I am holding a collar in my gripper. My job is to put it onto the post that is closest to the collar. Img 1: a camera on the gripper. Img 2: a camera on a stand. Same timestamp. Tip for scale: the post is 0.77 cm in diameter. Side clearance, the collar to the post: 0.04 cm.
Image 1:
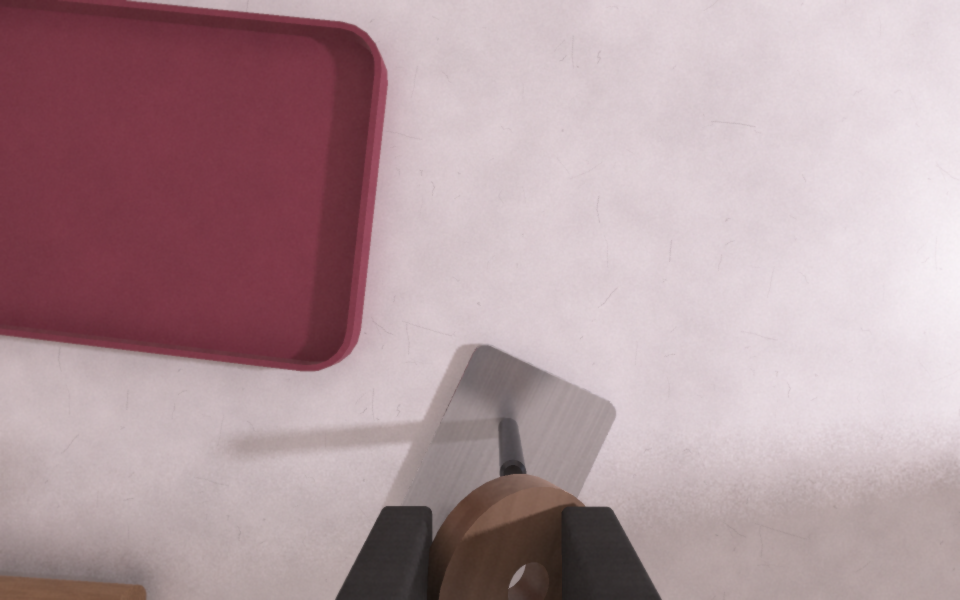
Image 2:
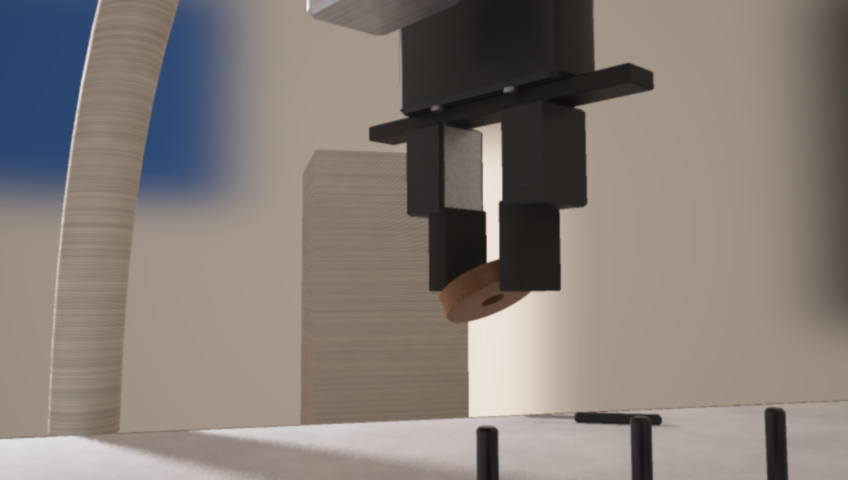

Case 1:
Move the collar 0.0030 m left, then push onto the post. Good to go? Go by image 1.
No. That move goes the wrong way. Tilt the collar's back end 29° left, pivoting on its leading end. Move the collar 0.0030 m right. Then guide it straight on.
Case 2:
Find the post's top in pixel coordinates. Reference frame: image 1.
x=513, y=474
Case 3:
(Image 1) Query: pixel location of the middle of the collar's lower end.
x=506, y=566
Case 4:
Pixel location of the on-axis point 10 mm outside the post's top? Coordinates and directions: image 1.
x=514, y=489
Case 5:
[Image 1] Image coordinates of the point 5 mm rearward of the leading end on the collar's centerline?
x=521, y=580
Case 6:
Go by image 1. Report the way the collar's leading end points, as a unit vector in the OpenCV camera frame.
[-0.46, 0.02, 0.89]
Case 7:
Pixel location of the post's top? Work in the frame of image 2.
x=487, y=426
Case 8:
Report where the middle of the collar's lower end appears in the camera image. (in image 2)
x=492, y=300
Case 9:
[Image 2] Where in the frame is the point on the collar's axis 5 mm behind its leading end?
x=487, y=287
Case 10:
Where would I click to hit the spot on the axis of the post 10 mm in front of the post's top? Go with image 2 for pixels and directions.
x=486, y=397
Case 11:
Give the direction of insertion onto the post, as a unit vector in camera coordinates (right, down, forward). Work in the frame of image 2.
[0.00, 1.00, -0.08]
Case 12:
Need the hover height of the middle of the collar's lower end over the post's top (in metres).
0.0440 m
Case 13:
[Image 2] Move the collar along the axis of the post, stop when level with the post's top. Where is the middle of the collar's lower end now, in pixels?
x=494, y=427
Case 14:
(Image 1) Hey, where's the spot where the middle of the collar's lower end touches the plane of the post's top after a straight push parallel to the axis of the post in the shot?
x=502, y=475
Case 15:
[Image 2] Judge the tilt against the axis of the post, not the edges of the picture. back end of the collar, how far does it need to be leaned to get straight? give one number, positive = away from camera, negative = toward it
-19°
